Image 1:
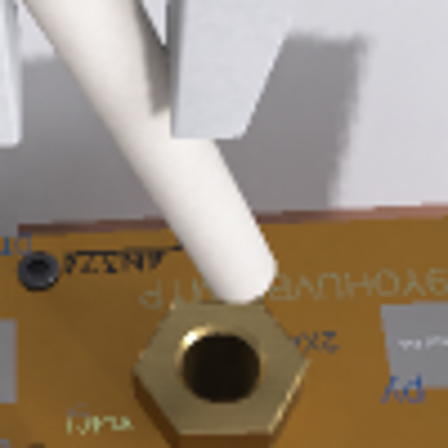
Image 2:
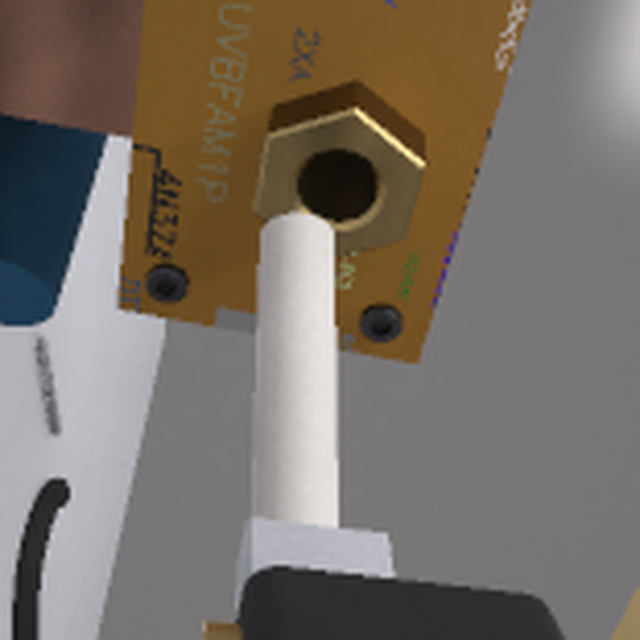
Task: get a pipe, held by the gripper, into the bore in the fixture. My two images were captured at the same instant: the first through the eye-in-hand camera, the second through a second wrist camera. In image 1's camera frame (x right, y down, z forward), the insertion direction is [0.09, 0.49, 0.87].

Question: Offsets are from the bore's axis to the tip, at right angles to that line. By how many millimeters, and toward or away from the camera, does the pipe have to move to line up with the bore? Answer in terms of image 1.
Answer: 3.6 mm toward the camera.

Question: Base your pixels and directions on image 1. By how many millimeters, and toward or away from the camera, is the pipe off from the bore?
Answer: 3.6 mm away from the camera.

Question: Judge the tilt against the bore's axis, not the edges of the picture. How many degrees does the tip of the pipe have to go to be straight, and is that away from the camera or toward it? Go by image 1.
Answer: 10°, toward the camera

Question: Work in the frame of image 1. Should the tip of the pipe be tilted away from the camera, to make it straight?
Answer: No

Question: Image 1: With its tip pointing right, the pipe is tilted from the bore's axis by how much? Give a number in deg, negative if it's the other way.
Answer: +16

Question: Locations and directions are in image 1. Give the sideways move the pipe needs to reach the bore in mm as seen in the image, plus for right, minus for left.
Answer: -1.1 mm

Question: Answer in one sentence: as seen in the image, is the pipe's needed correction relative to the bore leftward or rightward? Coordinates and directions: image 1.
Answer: Its needed correction is leftward.
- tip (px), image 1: (240, 271)
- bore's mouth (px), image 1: (221, 363)
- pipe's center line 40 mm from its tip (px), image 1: (97, 24)
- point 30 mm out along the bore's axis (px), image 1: (235, 182)
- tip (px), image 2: (297, 236)
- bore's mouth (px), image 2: (337, 191)
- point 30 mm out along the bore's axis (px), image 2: (318, 392)
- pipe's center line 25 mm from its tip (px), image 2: (294, 493)
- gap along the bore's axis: 11.8 mm
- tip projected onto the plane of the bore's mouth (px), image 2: (306, 170)
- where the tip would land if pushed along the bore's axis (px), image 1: (234, 334)
